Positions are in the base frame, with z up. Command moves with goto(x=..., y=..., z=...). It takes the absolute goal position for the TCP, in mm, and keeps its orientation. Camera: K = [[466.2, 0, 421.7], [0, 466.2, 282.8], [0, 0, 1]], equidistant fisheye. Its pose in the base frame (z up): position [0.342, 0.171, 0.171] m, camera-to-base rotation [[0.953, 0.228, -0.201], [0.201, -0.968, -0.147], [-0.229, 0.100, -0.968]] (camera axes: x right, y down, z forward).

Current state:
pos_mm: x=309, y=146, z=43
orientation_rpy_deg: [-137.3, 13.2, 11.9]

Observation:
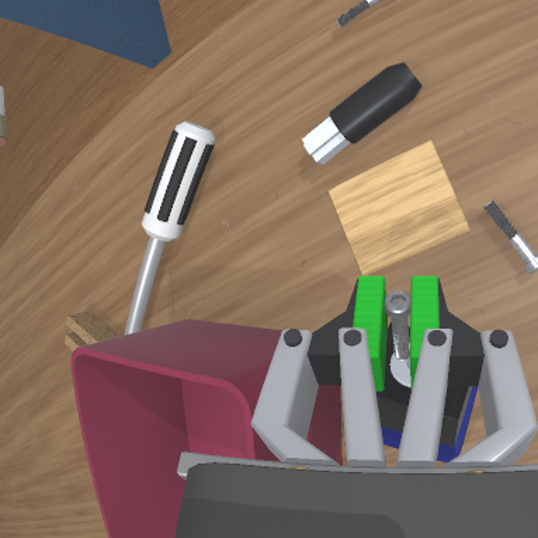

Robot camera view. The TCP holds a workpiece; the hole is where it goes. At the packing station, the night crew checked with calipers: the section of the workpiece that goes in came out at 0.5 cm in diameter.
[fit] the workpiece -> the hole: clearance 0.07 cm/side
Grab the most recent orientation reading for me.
[-137.3, 13.2, 11.9]
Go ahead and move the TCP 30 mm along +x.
goto(x=339, y=146, z=43)
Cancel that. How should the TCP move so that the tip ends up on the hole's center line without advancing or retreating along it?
goto(x=314, y=146, z=43)
